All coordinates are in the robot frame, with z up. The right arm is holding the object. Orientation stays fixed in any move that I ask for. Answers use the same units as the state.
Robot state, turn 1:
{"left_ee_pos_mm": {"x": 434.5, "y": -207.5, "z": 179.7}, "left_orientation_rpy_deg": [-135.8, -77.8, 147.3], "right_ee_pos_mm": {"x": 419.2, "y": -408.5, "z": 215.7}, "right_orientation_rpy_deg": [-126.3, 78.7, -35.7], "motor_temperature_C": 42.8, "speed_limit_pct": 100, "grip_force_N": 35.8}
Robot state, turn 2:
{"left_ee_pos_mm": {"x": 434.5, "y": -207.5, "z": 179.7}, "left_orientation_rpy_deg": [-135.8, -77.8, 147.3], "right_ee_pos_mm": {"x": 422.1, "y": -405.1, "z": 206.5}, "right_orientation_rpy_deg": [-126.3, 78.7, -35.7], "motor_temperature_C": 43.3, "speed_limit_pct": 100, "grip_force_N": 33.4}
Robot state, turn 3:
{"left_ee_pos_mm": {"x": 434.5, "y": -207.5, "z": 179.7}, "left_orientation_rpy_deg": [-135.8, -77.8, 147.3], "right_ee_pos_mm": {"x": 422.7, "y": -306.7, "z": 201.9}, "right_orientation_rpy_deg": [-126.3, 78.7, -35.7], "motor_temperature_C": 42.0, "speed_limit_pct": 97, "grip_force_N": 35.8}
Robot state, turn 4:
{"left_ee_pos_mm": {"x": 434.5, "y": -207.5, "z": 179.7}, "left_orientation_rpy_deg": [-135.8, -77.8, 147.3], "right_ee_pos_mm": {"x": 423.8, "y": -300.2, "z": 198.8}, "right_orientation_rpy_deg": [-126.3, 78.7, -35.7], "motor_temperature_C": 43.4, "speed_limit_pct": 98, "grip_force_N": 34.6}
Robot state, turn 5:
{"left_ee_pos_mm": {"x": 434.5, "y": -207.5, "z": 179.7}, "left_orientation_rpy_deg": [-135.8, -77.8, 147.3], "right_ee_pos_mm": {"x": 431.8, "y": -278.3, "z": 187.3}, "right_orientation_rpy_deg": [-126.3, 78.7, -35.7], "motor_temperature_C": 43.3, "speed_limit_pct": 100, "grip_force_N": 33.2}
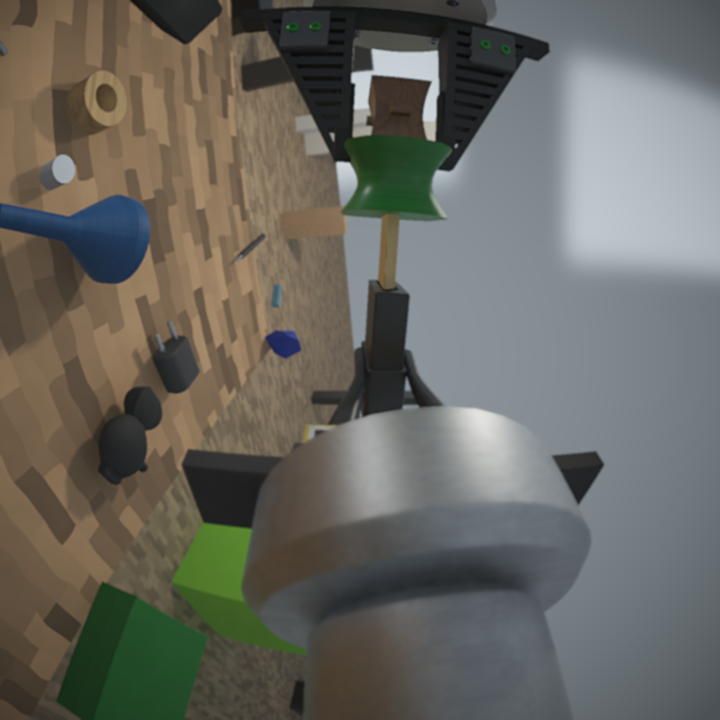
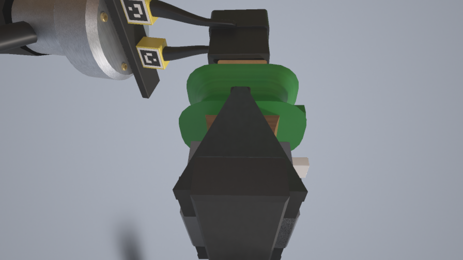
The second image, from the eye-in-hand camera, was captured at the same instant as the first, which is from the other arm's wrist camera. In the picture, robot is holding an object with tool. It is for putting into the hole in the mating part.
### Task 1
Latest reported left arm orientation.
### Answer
[-135.8, -77.8, 147.3]
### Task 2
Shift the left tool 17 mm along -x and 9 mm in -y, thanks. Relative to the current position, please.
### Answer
{"x": -17.0, "y": -9.0, "z": 0.0}
